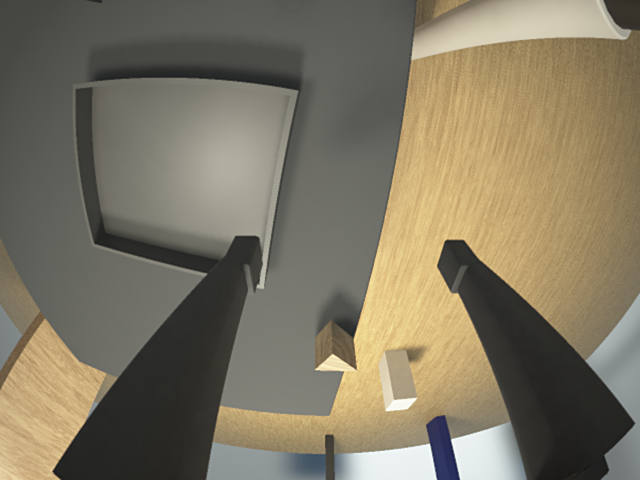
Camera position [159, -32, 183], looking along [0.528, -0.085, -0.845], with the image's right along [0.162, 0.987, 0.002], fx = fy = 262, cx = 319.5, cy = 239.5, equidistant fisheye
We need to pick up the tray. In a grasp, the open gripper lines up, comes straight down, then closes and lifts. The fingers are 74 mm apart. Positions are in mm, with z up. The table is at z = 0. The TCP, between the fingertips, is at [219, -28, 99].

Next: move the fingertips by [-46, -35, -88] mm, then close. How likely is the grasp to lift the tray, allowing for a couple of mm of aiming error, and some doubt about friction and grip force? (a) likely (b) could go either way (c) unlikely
a

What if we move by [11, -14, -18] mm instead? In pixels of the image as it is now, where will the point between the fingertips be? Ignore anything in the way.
[324, 253]

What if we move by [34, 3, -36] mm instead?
[358, 263]

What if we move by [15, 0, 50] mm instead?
[375, 390]

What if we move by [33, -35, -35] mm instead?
[294, 271]

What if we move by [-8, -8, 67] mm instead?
[344, 420]

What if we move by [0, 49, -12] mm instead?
[456, 222]

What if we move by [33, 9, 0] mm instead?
[379, 306]

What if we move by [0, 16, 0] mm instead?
[394, 247]
